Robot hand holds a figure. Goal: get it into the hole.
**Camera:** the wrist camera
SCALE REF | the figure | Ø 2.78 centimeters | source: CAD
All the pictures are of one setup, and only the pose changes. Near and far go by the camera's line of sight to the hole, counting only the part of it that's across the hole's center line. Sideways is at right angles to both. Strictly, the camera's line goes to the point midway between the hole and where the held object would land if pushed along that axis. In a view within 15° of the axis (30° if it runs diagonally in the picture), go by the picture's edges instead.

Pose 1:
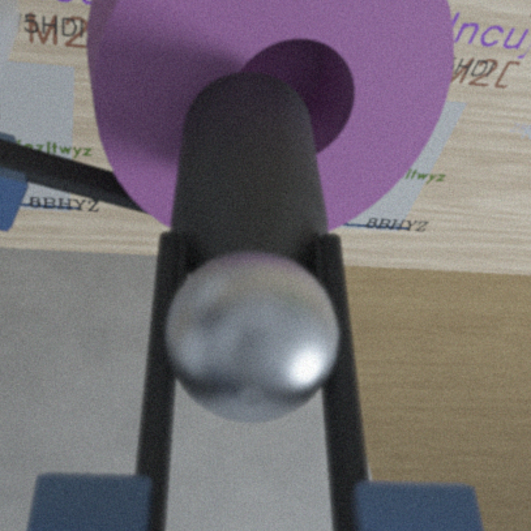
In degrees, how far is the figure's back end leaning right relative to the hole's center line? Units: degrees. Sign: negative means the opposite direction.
-10
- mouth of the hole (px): (291, 104)
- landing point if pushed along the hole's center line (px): (243, 127)
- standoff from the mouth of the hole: 0.0029 m

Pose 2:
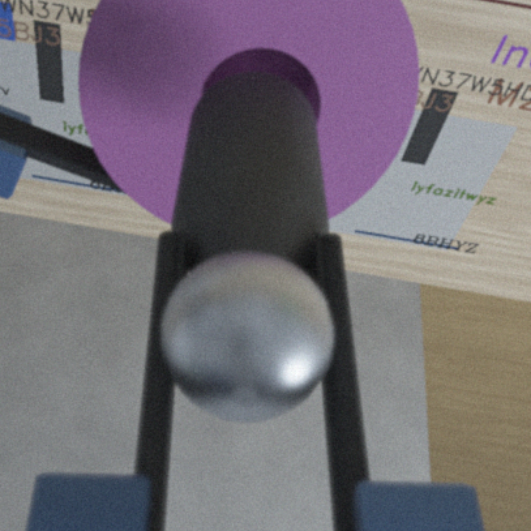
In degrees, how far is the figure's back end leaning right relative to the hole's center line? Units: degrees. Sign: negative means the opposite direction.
-2
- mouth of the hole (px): (259, 108)
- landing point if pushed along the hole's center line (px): (251, 101)
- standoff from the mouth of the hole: 0.0167 m

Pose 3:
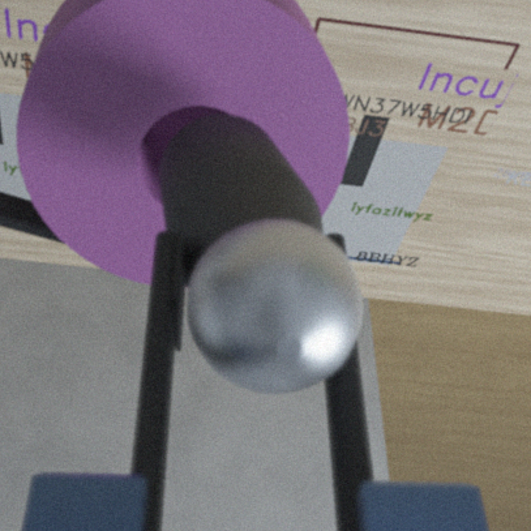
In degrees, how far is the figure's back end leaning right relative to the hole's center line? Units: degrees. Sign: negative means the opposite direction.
+4
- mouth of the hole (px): (197, 162)
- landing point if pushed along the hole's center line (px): (216, 149)
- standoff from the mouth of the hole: 0.0133 m

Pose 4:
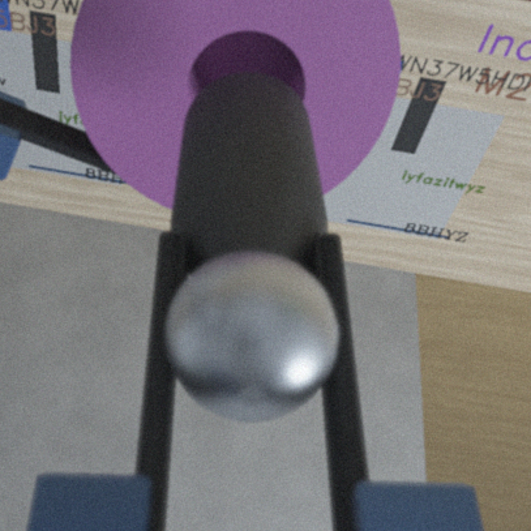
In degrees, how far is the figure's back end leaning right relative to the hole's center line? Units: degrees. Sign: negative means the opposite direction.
0
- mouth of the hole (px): (246, 90)
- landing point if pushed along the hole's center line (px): (245, 89)
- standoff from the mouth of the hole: 0.0243 m

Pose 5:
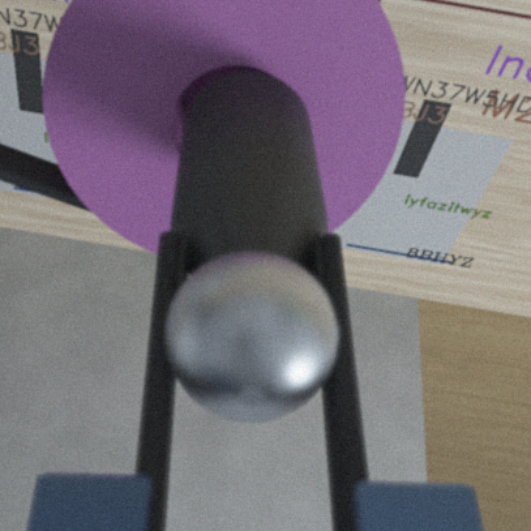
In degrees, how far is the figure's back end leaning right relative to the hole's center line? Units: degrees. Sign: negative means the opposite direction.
0
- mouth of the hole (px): (235, 128)
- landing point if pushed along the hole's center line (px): (246, 125)
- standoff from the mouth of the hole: 0.0036 m

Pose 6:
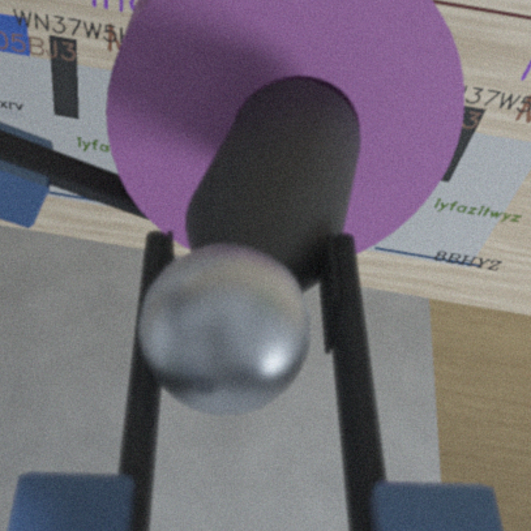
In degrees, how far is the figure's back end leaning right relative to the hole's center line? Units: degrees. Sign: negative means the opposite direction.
-12
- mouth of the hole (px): (295, 137)
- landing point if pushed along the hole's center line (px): (294, 128)
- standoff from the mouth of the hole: 0.0066 m
